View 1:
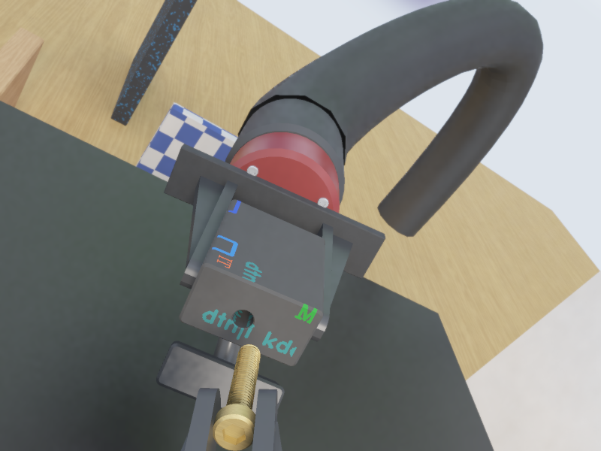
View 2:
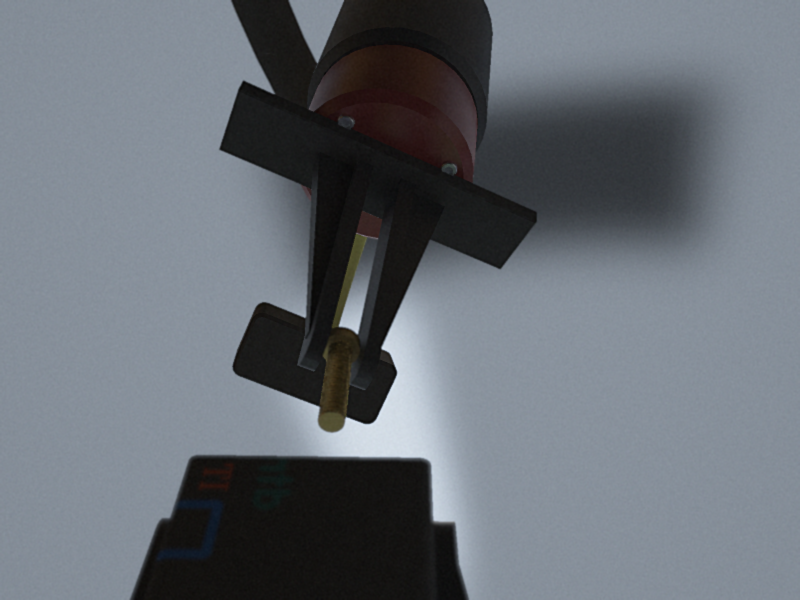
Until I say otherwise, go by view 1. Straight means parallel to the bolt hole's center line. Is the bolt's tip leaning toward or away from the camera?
It's leaning away from the camera.
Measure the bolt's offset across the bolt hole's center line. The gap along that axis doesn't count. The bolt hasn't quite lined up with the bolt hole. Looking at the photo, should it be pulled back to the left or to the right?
It should be pulled back to the left.
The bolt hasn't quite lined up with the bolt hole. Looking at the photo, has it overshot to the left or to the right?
It has overshot to the right.
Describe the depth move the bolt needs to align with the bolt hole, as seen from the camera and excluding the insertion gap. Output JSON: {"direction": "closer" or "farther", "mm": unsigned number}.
{"direction": "farther", "mm": 8.3}
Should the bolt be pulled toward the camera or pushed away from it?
pushed
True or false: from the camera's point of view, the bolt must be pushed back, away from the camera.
True
